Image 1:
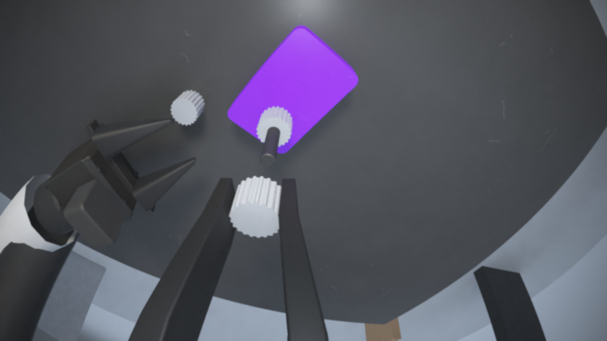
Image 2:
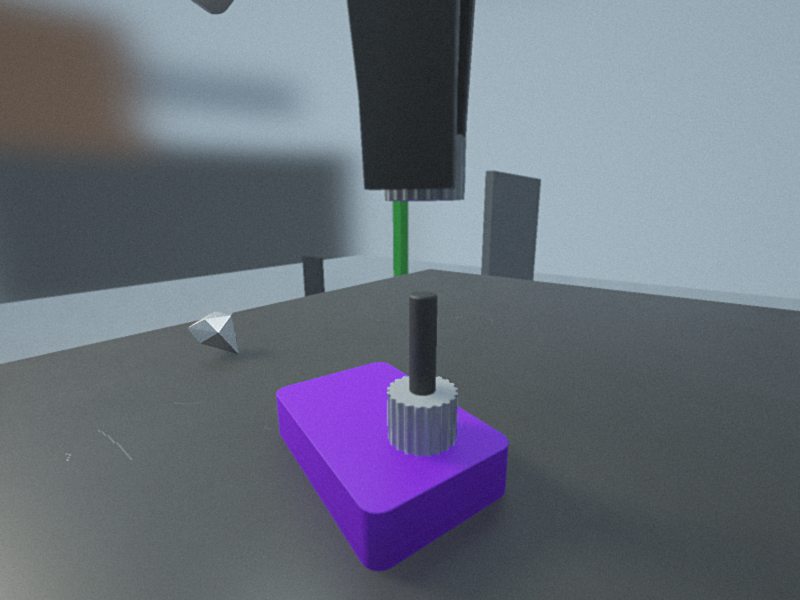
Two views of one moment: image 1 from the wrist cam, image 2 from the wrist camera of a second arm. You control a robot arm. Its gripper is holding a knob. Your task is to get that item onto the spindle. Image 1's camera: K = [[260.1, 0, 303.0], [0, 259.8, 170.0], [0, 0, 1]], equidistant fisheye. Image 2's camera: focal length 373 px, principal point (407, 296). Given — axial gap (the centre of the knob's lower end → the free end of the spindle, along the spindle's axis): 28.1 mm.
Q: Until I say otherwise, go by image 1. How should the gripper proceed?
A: It's lined up and straight, so slide it straight on.
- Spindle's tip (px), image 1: (267, 160)
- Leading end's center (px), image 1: (260, 195)
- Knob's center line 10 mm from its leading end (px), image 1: (257, 210)
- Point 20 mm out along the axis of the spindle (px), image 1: (262, 184)
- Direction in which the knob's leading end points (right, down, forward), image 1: [0.01, -0.61, 0.80]
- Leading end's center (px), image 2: (424, 200)
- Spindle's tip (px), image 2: (423, 293)
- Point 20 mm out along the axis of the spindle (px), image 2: (423, 228)
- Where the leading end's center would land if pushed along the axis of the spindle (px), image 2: (423, 293)
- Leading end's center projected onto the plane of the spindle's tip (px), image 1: (267, 160)

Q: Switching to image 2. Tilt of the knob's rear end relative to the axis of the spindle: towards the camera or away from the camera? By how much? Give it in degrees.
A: 0.2° away
